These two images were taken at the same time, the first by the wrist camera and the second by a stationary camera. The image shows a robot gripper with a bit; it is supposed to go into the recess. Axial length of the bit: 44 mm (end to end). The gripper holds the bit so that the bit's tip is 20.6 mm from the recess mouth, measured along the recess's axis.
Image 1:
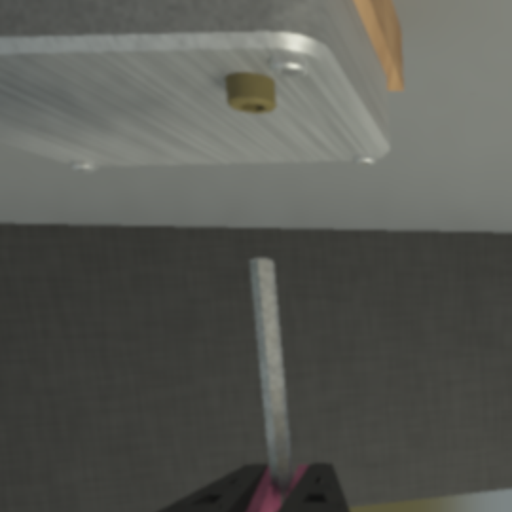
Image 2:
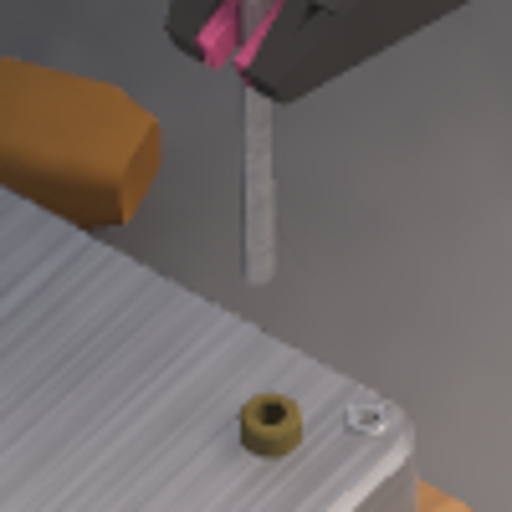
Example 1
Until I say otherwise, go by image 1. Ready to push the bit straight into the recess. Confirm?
Yes. It's lined up and straight, so slide it straight in.
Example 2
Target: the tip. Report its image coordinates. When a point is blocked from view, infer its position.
[261, 259]
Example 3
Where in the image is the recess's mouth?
[252, 107]
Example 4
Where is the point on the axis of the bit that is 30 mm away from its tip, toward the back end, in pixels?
[280, 459]
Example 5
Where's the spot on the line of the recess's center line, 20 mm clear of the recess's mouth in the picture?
[264, 255]
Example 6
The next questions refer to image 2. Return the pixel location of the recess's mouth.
[269, 412]
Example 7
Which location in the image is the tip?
[257, 276]
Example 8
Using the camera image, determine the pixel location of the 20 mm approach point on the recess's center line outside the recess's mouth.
[263, 281]
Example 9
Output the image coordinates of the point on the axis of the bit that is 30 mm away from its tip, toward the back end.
[254, 66]
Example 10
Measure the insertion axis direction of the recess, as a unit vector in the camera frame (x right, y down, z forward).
[-0.01, 0.68, 0.73]
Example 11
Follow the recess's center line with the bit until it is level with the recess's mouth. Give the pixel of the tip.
[264, 411]
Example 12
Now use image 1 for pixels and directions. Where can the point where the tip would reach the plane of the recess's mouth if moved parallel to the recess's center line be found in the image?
[248, 108]
